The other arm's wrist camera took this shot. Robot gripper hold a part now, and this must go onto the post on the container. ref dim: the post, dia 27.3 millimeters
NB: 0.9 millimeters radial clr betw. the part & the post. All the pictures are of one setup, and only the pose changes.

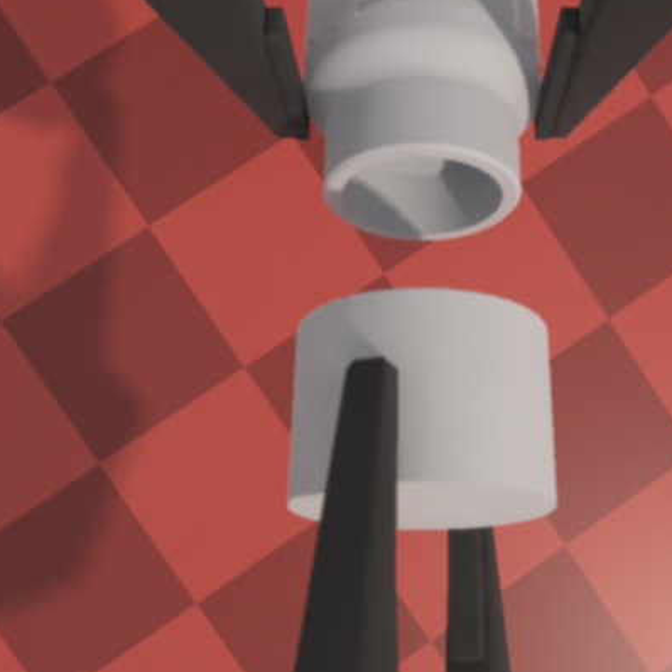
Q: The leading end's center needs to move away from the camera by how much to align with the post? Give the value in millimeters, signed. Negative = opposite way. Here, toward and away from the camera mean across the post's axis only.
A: 0.0
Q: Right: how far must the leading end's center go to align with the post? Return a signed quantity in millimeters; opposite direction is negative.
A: 0.0
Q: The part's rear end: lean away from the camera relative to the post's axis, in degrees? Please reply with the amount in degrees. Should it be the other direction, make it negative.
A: 0.0

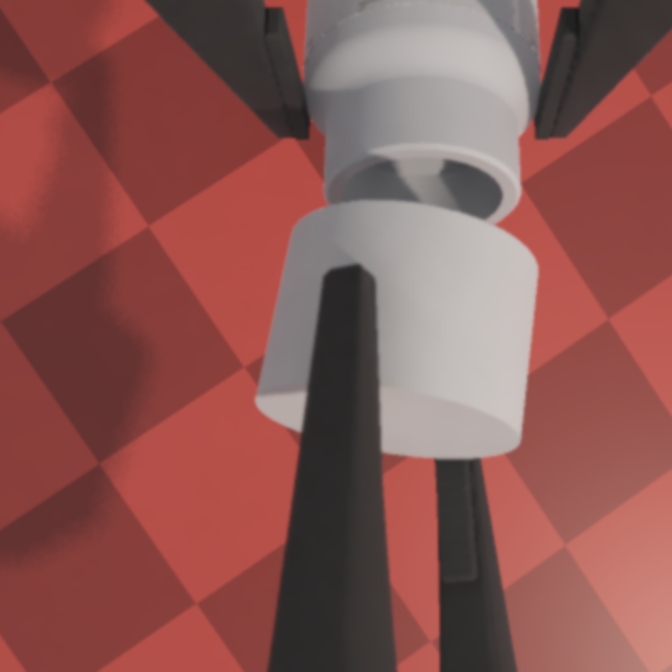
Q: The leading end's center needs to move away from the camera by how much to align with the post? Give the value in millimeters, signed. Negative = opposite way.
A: 3.8
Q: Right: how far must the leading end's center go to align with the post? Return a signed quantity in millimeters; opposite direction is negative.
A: 1.1
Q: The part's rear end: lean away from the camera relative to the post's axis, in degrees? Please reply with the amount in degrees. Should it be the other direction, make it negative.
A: 0.7

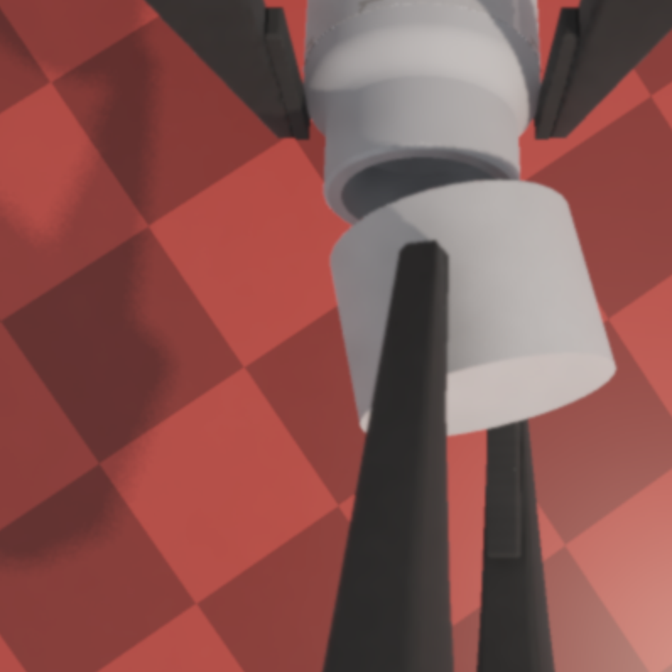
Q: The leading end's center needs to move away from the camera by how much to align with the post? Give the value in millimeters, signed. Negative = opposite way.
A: 2.5
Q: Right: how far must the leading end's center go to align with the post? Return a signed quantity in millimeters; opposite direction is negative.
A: -3.7
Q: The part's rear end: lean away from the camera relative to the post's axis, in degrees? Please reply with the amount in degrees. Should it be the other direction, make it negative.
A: 1.6

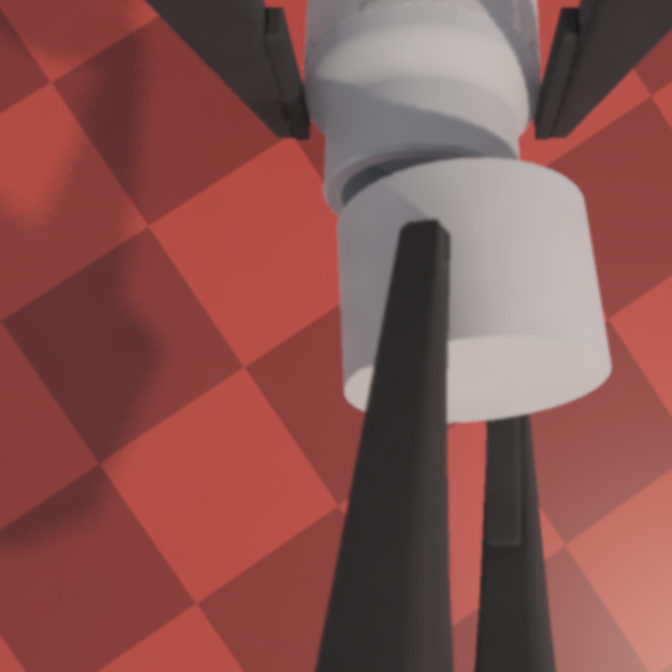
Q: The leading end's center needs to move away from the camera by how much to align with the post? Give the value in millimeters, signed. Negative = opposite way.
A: 5.0
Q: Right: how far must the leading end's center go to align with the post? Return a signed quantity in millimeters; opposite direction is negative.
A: -5.2
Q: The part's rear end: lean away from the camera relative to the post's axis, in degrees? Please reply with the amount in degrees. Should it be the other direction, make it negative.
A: -0.8

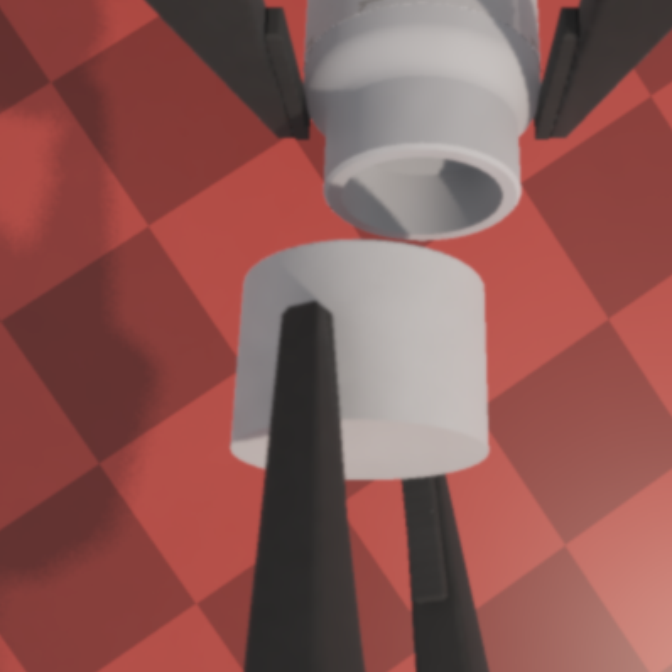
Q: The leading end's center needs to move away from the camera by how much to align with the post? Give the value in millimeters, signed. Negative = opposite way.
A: -2.6
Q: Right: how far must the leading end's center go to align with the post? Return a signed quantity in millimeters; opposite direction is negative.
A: 7.7
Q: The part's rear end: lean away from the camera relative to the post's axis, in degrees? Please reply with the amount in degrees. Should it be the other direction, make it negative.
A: 0.0

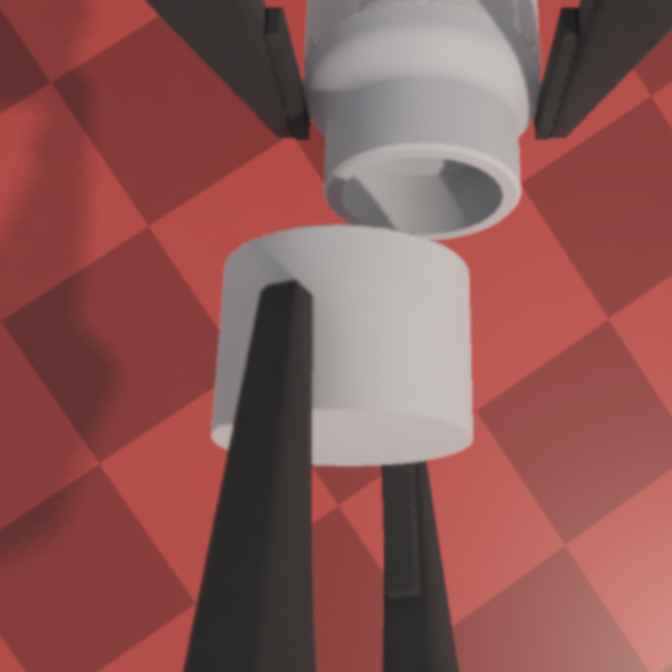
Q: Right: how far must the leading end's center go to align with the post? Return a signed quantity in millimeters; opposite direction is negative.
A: 9.9
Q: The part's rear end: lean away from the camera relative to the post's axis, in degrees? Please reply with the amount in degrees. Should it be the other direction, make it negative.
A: 1.6

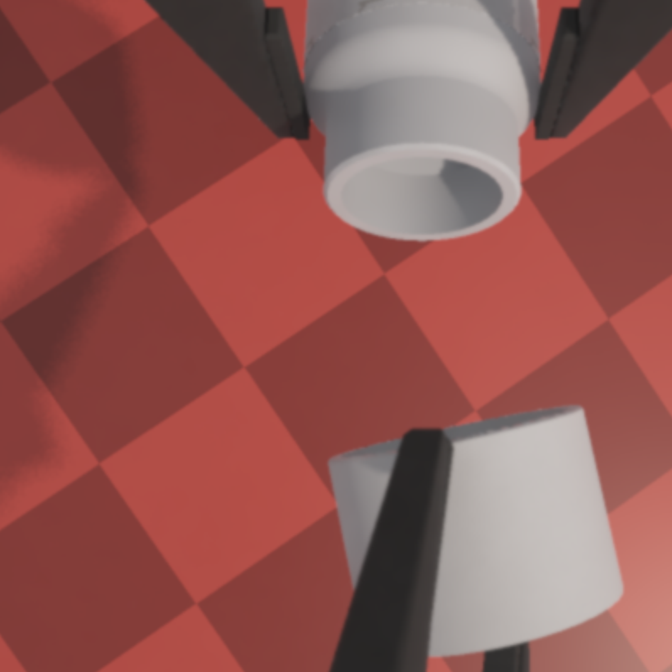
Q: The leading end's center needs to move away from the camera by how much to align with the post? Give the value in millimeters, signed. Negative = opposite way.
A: -0.4
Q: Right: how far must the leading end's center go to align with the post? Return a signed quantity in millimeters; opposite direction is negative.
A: -4.1
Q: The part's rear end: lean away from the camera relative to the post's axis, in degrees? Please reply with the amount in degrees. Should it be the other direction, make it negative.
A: 17.3
